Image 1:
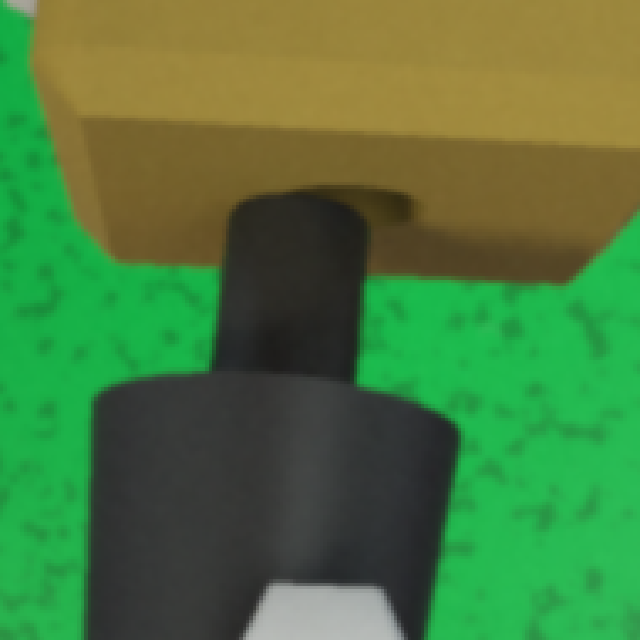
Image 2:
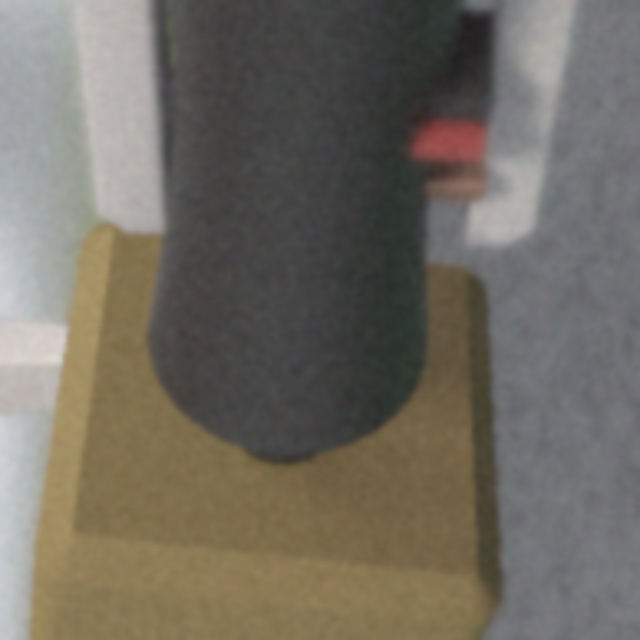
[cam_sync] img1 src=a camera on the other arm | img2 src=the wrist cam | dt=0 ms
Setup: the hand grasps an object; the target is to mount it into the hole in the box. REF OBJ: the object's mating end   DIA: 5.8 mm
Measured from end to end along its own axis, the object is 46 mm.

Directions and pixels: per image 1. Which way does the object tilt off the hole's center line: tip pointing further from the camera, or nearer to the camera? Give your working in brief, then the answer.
Tip at (300, 219)
10 mm back along its center line: (273, 463)
If it were straight, that would be at (287, 468)
The difference has a component of 3.5 px nearer to the camera
At about 3.38 px/mm, that's 3.5 / 3.38 = 1.0 mm
Its rear end leans asin(1.0 / 10) = 6° that way, so its tip points further from the camera
Final answer: Further
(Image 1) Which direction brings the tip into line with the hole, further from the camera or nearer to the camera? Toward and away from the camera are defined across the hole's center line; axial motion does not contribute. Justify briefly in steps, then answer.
Image 1: tip at (300, 219), hole at (348, 207)
Image 2: tip at (281, 422), hole at (267, 396)
Let g be the gap along the axis, d the offset away from image 1's camera, and s the offset to the right in image 1
s ≈ -1.9 mm
In image 1 it looks 0.6 mm out along the axis: 0.96 g + 0.27 d = 0.6
In image 2 it looks 1.0 mm across the axis (right is positive): 0.98 d - 0.19 s = 1.0
Solving: g = 0.4 mm, d = 0.7 mm
Final answer: Nearer
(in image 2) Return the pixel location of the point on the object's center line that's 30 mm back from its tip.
(312, 32)
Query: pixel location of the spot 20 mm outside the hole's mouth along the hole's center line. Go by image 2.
(327, 150)
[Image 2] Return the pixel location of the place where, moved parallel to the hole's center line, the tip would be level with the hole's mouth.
(280, 426)
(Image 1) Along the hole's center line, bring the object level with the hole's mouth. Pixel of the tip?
(300, 209)
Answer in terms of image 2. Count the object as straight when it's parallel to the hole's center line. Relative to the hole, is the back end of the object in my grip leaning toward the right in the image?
No
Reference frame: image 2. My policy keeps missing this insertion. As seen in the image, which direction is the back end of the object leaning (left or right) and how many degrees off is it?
Left, 5 degrees
